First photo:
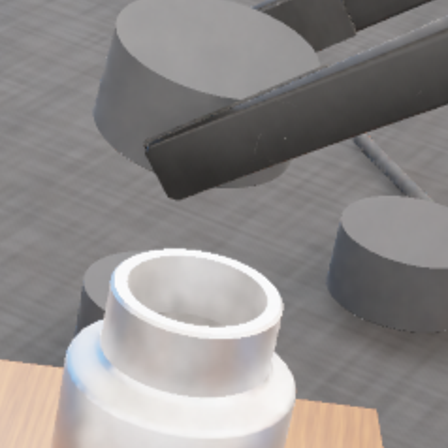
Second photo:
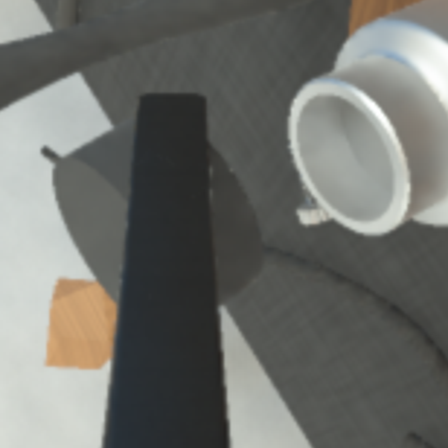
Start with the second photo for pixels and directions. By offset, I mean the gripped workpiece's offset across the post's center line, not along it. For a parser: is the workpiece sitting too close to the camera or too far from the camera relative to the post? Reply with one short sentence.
It is too far from the camera.
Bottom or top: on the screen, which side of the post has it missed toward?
top
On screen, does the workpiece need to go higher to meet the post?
No
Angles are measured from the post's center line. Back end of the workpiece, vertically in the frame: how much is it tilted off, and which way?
7°, down
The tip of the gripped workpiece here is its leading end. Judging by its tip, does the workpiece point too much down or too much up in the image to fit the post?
up
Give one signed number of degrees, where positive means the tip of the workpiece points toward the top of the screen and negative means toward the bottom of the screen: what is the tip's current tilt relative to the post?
7
